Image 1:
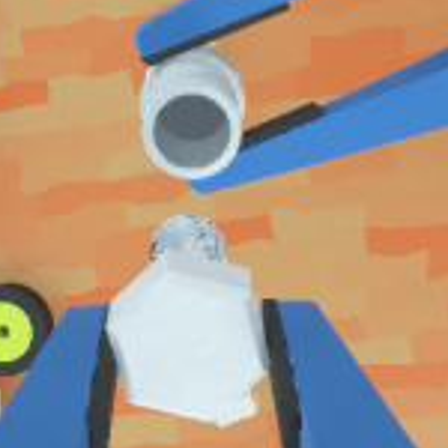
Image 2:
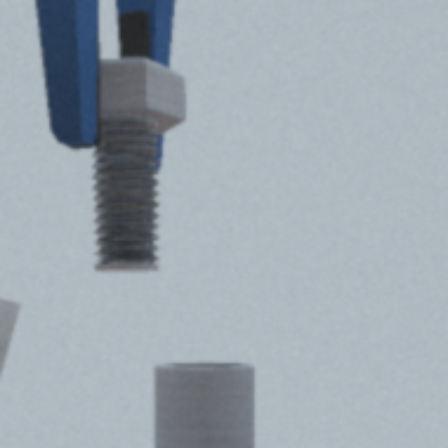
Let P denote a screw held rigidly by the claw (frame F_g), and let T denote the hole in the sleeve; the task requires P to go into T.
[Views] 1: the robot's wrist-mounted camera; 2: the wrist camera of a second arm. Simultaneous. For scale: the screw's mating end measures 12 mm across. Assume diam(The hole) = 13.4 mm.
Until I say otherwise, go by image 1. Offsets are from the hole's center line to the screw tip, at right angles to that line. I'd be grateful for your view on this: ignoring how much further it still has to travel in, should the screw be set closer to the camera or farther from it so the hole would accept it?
closer
